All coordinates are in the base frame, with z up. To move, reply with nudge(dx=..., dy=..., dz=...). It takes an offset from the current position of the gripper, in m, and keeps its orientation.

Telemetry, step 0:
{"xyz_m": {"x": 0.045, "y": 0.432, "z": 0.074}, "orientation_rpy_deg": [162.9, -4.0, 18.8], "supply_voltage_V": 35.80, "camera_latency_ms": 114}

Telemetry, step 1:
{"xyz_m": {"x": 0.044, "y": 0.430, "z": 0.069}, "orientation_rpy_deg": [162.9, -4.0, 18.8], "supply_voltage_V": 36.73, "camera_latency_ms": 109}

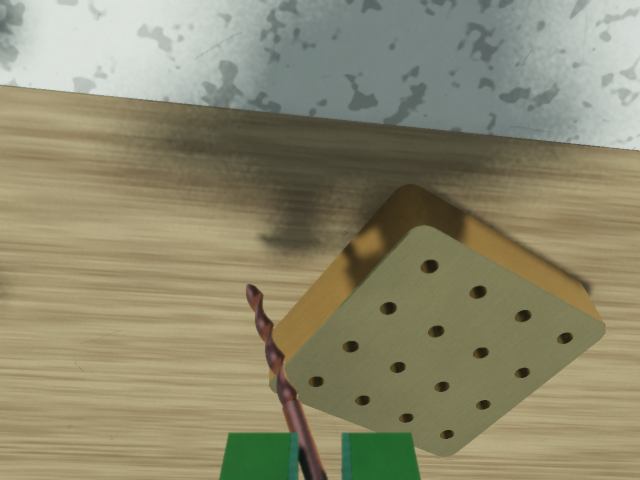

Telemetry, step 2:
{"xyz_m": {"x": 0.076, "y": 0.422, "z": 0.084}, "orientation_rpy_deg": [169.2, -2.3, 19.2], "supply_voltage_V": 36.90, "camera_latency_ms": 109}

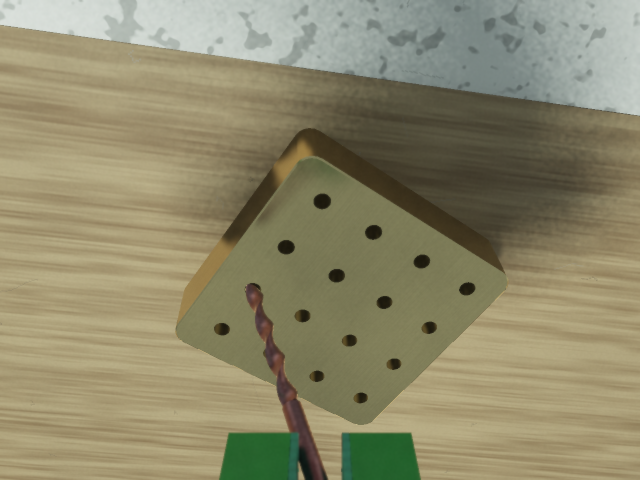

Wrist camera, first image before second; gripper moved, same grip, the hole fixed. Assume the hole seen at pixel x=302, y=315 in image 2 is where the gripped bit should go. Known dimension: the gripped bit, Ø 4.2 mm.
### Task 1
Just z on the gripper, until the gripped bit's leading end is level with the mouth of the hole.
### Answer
nudge(dx=0.000, dy=0.000, dz=-0.017)
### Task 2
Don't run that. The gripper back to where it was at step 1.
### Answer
nudge(dx=-0.032, dy=0.008, dz=-0.015)
